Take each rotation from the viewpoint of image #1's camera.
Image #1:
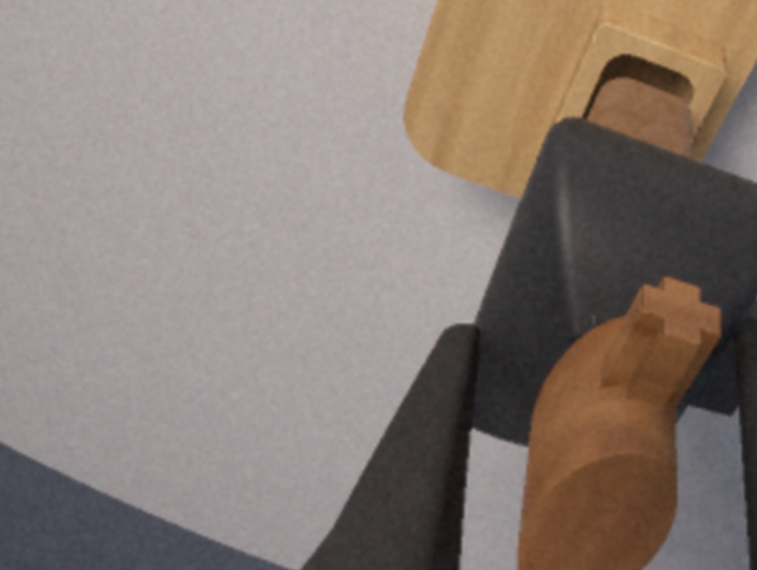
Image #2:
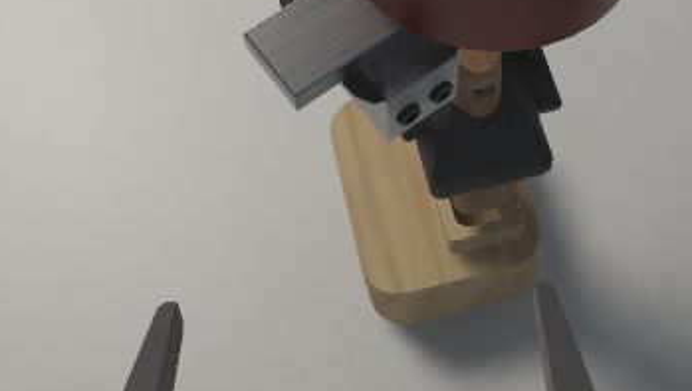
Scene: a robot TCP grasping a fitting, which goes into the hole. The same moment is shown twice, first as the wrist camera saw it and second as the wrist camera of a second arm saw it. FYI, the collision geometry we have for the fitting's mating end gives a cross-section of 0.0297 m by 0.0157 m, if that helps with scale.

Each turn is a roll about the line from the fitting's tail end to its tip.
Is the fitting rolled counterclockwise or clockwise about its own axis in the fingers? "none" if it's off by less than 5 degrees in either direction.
clockwise

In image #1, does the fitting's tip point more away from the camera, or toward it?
away
